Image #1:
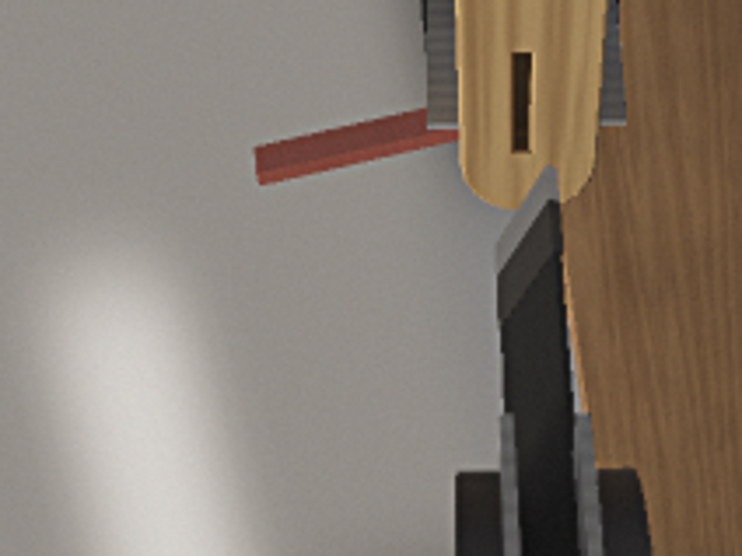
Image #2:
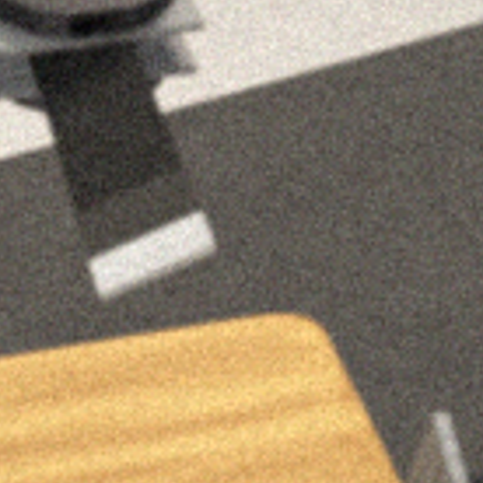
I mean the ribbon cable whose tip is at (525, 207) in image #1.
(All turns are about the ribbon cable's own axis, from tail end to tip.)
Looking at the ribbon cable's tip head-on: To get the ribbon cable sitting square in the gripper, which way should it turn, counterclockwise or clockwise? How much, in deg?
24° clockwise
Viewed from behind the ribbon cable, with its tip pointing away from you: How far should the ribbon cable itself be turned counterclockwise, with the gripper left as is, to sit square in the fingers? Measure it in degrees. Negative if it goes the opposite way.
24
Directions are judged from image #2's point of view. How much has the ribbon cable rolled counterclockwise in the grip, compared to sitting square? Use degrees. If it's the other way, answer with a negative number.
24
